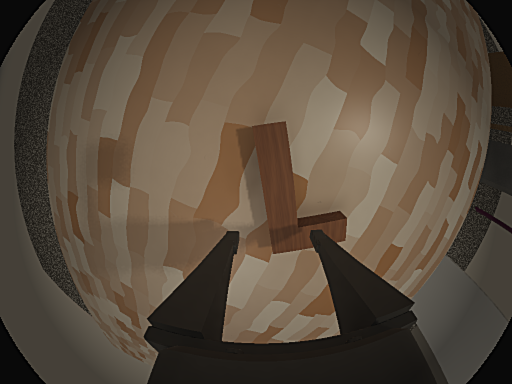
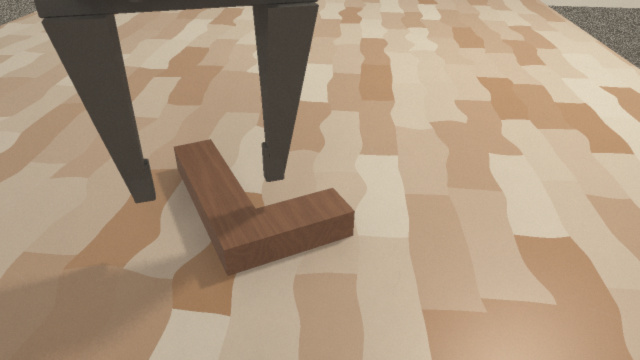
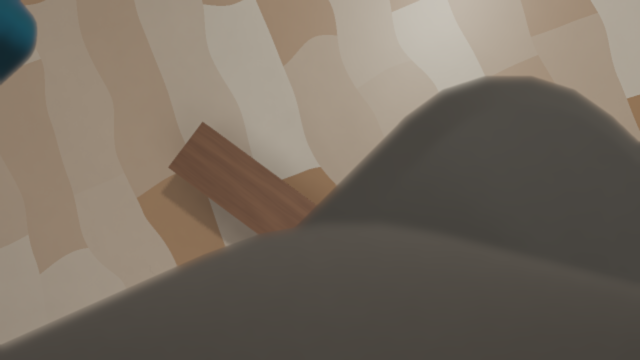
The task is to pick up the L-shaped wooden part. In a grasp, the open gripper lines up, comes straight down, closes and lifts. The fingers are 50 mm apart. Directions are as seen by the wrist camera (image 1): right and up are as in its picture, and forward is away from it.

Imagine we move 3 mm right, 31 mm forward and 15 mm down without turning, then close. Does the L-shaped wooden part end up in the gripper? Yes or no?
No
